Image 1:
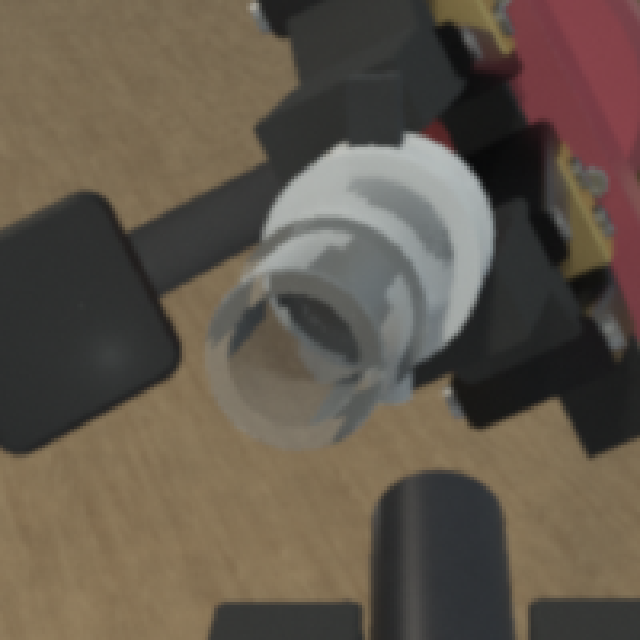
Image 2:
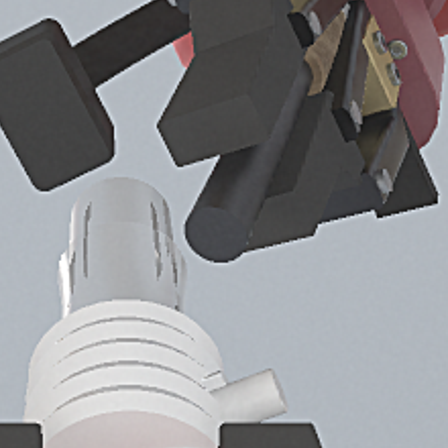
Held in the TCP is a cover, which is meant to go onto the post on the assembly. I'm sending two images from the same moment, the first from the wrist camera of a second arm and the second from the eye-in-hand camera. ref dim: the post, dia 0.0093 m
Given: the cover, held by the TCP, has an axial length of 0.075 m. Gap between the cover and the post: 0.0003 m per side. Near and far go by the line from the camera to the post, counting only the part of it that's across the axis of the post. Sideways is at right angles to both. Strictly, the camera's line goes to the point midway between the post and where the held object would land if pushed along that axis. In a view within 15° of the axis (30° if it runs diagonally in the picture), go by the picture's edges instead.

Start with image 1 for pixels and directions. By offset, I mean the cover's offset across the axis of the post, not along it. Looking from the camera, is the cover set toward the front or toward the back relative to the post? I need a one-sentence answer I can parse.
It is set toward the front.
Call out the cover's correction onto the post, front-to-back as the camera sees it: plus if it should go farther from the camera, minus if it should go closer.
+6.7 mm
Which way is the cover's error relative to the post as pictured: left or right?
Left
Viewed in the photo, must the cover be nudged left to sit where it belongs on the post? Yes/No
No
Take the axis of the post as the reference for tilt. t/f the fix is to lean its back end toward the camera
true
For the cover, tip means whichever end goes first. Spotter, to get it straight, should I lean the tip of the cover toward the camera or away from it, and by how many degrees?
Away from the camera, 18°
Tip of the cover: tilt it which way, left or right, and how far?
9° to the right
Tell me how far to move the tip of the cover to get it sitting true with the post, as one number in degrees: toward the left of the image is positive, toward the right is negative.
-9°
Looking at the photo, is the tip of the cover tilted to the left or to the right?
To the left.
